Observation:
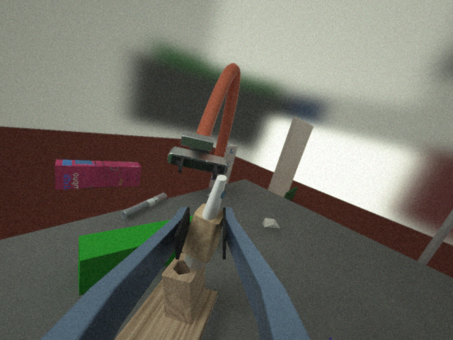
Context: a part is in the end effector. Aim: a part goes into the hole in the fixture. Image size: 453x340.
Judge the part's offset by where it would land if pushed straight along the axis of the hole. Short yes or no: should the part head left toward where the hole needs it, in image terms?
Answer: Yes
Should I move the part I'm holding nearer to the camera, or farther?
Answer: I should move it farther.
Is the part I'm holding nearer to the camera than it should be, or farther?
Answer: It's nearer than it should be.
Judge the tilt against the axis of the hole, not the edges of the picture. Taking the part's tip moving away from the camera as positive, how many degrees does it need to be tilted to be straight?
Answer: -10°
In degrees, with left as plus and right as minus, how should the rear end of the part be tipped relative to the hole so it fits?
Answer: +15°
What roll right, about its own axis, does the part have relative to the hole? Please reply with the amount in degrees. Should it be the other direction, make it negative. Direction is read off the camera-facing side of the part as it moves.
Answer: 0
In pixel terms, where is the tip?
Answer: (194, 261)
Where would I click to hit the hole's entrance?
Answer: (184, 266)
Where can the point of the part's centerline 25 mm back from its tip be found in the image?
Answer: (201, 241)
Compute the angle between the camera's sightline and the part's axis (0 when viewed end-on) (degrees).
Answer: 43
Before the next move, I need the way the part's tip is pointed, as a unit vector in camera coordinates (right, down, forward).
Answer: [-0.30, 0.90, 0.32]
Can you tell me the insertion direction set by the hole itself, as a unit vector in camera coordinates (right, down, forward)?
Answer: [-0.01, 0.98, 0.22]
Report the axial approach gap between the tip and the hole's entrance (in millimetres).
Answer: 6.9
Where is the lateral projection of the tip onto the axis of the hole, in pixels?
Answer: (184, 259)
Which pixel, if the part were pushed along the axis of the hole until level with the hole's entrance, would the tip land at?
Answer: (194, 268)
